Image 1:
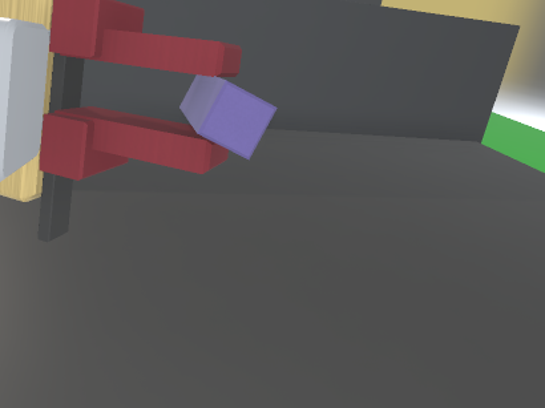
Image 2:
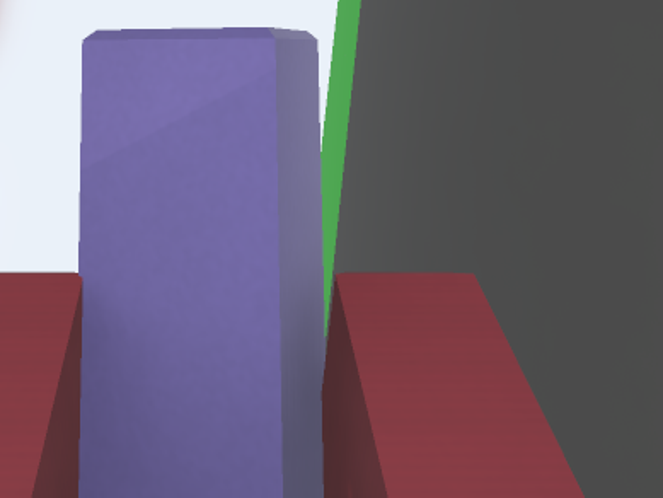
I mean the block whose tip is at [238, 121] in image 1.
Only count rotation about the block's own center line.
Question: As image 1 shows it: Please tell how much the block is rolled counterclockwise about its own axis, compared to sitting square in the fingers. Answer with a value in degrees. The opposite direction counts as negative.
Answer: -21
